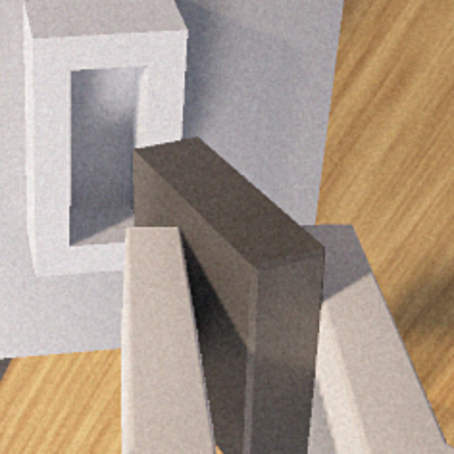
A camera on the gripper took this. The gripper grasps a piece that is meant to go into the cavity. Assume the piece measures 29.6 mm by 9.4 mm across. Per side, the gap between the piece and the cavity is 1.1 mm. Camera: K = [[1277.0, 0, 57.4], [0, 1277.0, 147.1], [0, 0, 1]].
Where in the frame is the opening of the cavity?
x=107, y=159

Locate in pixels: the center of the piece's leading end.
x=163, y=238

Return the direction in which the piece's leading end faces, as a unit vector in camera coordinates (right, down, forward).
[-0.35, -0.39, 0.85]

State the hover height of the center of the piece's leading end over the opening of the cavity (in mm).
23.3 mm

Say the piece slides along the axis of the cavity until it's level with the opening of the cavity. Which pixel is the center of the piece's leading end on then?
x=133, y=149

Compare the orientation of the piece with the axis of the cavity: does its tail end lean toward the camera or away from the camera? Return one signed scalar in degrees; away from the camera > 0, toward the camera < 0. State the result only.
-3

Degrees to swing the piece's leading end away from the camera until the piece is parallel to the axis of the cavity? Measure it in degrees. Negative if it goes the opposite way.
-3

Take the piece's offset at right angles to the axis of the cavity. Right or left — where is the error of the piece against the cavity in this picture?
Right

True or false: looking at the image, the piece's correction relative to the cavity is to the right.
False

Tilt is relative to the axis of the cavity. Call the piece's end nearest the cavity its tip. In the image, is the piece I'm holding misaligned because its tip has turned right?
No

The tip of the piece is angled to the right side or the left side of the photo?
It is angled to the left side.
